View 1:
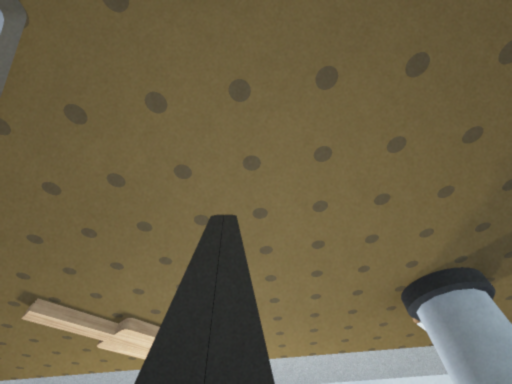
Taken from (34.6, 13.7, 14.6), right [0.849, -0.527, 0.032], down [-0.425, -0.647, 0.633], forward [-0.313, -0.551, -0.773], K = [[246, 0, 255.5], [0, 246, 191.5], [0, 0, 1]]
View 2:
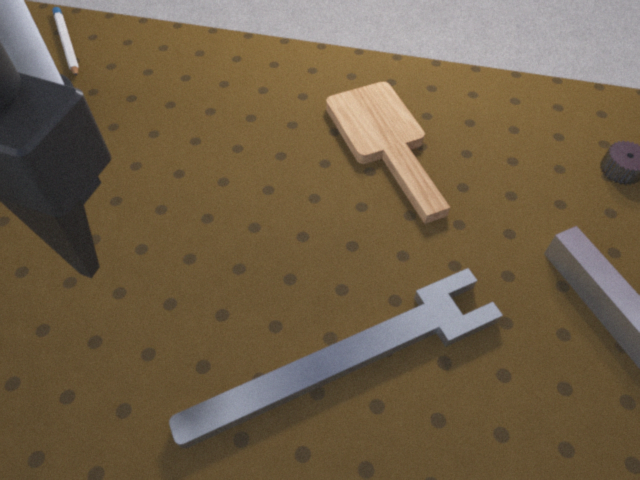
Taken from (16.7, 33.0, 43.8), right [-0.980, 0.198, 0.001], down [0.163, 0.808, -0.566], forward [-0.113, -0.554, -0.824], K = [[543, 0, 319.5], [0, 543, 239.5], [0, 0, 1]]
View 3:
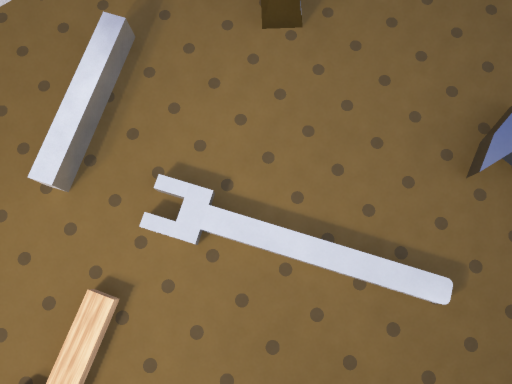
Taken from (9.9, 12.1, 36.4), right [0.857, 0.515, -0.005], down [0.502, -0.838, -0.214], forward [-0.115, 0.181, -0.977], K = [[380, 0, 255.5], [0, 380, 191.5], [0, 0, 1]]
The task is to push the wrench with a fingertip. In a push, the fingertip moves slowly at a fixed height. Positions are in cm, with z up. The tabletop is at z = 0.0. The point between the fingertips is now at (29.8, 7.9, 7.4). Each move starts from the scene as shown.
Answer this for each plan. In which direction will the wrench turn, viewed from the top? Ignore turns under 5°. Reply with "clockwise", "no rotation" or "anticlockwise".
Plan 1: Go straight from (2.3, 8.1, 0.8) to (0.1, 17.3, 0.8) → clockwise
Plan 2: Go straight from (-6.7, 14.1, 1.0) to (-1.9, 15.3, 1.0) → no rotation
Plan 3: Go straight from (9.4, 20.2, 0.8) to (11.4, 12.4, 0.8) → clockwise
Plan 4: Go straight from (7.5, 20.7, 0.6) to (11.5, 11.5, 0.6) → anticlockwise
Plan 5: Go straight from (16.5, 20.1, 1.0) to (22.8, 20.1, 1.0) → no rotation
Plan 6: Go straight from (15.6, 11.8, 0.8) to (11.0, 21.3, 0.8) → anticlockwise
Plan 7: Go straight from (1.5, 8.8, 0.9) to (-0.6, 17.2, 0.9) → clockwise
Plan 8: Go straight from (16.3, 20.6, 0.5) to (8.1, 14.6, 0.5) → no rotation
